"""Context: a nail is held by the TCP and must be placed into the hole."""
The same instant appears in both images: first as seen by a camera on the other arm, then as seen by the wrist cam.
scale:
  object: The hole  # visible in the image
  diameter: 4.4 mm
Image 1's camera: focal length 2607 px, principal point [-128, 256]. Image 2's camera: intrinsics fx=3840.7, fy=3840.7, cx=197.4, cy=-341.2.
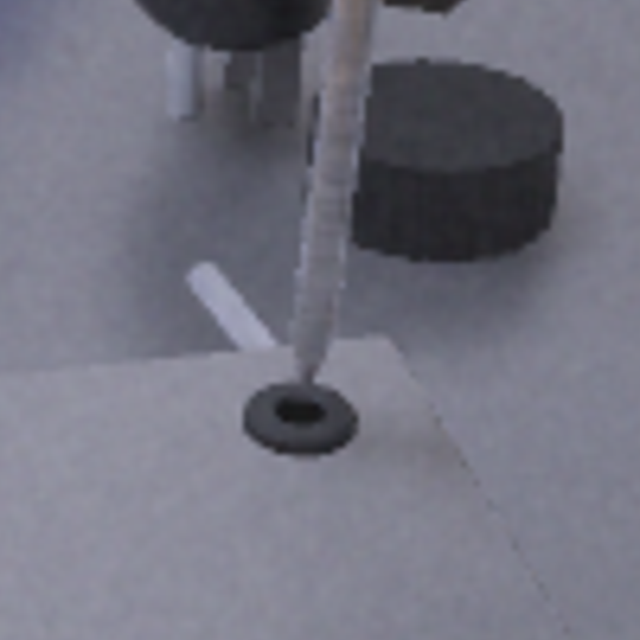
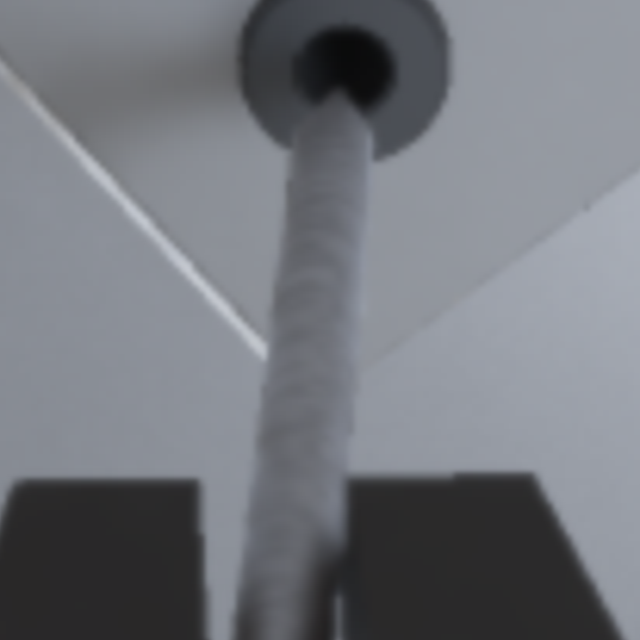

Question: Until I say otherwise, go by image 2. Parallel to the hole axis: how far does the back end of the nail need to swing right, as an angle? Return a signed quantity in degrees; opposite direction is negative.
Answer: 3
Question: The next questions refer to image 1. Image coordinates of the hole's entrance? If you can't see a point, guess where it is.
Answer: [300, 409]
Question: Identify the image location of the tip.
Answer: [305, 389]
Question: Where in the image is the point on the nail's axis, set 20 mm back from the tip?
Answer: [331, 189]
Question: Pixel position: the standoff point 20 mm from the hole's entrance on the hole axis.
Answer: [313, 210]
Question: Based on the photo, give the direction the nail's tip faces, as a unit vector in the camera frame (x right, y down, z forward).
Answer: [-0.02, 0.86, 0.51]
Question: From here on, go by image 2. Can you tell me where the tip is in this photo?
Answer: [338, 94]
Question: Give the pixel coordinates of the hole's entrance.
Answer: [344, 72]
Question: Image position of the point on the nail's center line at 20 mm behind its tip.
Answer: [317, 305]
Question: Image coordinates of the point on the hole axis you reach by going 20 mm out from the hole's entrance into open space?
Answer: [350, 273]
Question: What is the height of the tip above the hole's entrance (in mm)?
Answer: 2
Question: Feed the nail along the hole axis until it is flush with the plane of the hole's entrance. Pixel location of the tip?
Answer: [337, 74]
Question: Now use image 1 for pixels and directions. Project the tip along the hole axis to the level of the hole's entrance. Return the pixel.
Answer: [304, 410]
